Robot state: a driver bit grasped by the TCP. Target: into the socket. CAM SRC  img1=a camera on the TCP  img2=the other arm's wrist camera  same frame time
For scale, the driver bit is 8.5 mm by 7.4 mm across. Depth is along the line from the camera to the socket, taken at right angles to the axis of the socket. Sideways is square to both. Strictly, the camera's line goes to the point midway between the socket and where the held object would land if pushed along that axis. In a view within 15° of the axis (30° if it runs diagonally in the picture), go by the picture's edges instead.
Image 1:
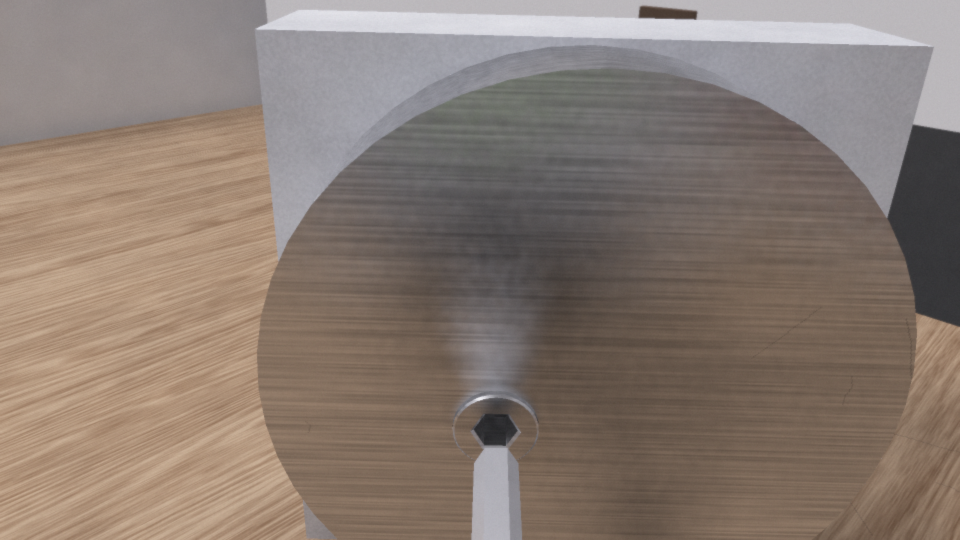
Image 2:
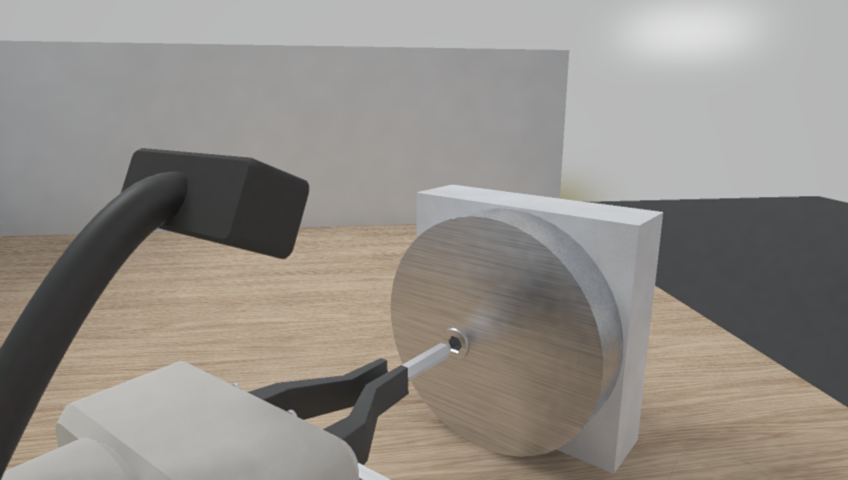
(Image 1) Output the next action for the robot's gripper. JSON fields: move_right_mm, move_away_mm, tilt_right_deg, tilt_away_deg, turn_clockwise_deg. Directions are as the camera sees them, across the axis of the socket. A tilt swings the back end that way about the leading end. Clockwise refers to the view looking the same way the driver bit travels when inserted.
{"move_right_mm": 0.0, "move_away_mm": -0.1, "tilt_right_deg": 0, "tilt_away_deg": 0, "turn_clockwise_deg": 2}
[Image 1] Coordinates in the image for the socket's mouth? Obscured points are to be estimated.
(495, 431)
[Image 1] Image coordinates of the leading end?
(496, 461)
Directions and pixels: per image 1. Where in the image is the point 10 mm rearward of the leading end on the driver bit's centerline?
(496, 498)
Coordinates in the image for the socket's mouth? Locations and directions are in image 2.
(454, 344)
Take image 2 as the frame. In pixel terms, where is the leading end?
(444, 350)
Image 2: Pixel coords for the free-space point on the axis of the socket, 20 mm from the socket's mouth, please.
(431, 357)
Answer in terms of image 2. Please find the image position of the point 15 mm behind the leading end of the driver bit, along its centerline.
(427, 360)
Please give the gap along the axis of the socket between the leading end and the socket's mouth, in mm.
9
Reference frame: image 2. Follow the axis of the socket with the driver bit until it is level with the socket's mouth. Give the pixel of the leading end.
(454, 344)
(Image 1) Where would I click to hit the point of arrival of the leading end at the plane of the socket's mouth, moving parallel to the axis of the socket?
(495, 432)
